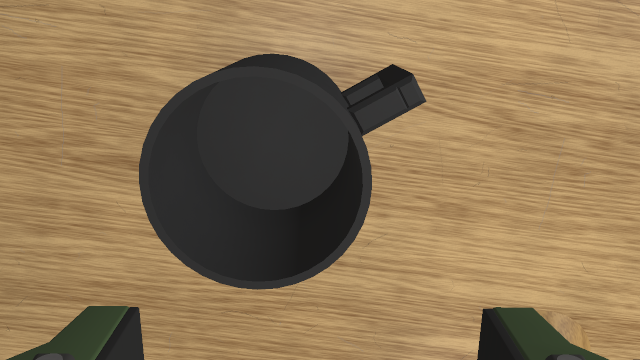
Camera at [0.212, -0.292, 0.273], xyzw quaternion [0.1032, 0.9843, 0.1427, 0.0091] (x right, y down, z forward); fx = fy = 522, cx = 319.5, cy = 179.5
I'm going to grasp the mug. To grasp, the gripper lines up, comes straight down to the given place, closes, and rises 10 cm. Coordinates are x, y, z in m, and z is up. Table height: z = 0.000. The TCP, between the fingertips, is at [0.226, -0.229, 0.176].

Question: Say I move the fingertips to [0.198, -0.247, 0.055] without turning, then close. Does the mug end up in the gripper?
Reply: Yes.
